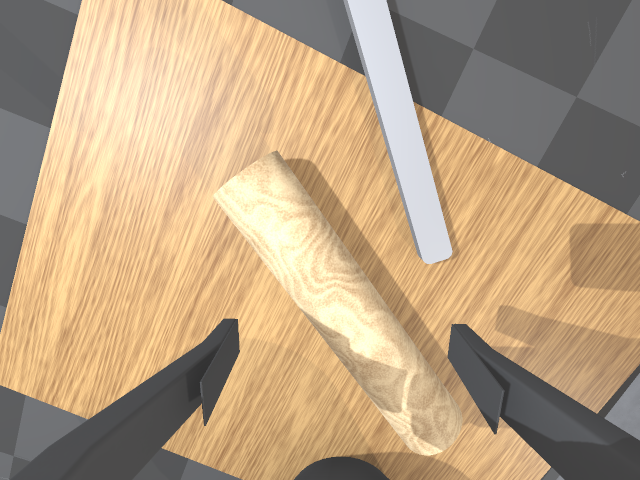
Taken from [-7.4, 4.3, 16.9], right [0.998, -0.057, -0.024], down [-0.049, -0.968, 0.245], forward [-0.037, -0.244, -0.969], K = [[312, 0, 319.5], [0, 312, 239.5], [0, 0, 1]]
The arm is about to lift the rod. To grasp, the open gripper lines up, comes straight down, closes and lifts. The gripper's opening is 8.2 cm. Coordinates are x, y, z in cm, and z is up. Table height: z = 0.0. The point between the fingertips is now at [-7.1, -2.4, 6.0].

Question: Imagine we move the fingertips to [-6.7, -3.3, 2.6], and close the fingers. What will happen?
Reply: It slips out of the fingers as they lift.
